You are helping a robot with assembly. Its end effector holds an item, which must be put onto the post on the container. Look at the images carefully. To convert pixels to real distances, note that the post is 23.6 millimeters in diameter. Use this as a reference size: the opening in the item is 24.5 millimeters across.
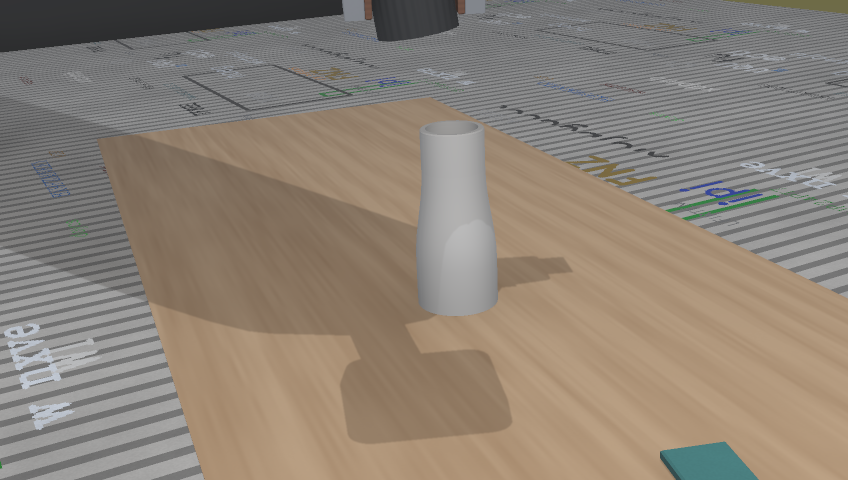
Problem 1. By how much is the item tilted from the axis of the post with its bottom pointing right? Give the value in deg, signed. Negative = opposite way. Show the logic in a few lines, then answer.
Bottom at (418, 32)
10 mm back along its center line: (413, 3)
If it were straight, that would be at (416, 3)
The difference has a component of 3.8 px left
At about 2.87 px/mm, that's 3.8 / 2.87 = 1.3 mm
Its tail end leans asin(1.3 / 10) = 7° that way, so its bottom points right
Answer: 7

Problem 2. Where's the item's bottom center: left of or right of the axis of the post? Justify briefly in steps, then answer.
Bottom at (418, 32), post at (451, 127)
Gap along the axis ≈ 34.5 mm
Pushed straight on, it lands at (422, 128)
Its miss has a component of 28.7 px left
Scale that way ≈ 2.75 px/mm
Offset = 28.7 / 2.75 = 10.4 mm
Answer: left

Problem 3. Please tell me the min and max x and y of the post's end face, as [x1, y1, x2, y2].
[420, 120, 482, 135]

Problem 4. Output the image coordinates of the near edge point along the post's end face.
(452, 135)

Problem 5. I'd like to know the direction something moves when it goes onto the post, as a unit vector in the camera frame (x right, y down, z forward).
[0.05, 0.94, 0.34]

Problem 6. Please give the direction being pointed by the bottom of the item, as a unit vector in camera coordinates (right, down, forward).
[0.18, 0.93, 0.32]

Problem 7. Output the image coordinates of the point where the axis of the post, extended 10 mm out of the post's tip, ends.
(450, 100)
